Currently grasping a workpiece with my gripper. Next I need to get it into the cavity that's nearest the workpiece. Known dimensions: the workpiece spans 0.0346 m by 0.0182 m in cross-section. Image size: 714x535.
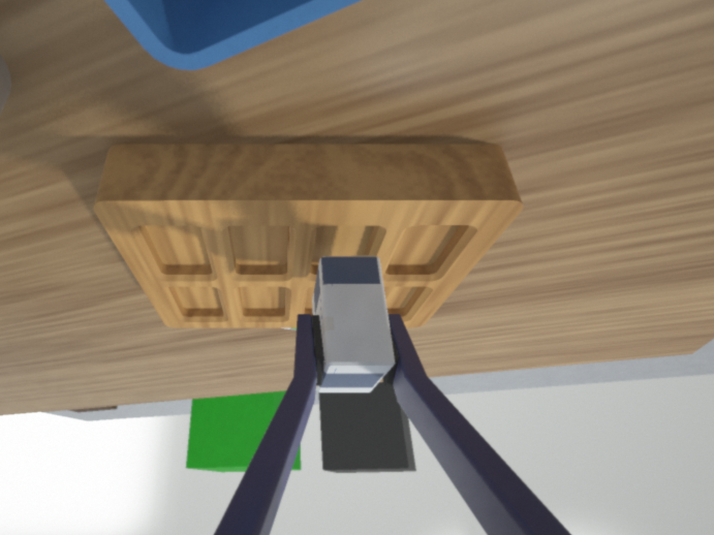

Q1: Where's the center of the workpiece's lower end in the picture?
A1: (342, 279)
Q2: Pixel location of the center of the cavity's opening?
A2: (342, 256)
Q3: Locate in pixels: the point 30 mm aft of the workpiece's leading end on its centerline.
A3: (351, 370)
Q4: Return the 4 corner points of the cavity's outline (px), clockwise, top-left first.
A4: (318, 228), (381, 228), (361, 279), (310, 279)
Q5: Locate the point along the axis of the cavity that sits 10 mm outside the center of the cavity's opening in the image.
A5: (344, 282)
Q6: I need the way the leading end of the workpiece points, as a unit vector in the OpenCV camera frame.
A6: [0.00, -0.85, 0.52]
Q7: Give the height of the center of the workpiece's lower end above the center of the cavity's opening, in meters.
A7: 0.009 m
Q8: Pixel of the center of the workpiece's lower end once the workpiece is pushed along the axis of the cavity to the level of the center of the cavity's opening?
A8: (340, 256)
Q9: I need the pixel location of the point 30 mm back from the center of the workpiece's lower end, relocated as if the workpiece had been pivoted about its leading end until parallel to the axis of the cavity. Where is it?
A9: (350, 370)
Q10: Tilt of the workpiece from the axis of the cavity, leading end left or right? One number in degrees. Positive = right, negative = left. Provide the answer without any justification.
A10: -0.2
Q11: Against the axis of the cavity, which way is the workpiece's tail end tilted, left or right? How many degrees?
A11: right, 0.2°
